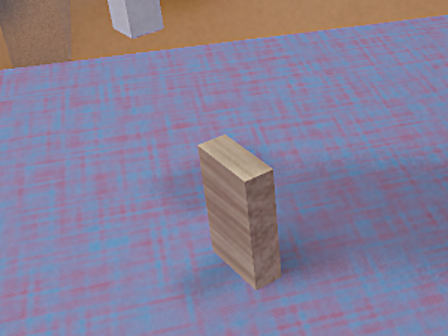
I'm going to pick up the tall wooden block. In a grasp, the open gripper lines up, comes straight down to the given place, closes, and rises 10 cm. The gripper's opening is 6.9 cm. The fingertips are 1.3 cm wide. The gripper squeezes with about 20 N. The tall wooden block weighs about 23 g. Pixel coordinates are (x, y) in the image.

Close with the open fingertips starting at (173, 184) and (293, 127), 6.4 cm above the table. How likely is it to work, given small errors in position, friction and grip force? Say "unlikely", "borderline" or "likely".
borderline
